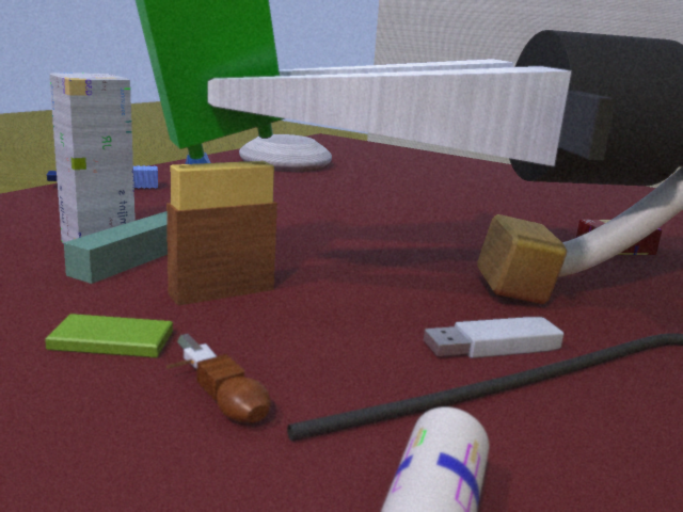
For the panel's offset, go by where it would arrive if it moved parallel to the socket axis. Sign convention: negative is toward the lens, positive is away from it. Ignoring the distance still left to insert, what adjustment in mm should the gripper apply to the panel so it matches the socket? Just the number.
-5.0

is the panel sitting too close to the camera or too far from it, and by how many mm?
too far from the camera, 5.0 mm

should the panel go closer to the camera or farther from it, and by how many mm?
closer to the camera, 5.0 mm

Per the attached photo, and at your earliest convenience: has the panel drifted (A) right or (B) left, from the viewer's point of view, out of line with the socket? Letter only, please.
A

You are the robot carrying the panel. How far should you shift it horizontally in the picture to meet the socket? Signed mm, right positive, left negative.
-3.2 mm

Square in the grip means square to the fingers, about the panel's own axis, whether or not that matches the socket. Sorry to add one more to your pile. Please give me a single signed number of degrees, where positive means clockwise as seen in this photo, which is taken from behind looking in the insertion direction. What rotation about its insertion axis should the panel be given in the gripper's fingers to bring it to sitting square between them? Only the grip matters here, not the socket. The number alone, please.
22

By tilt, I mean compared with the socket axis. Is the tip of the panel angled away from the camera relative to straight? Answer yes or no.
yes

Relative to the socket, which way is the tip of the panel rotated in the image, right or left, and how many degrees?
Right, 11 degrees
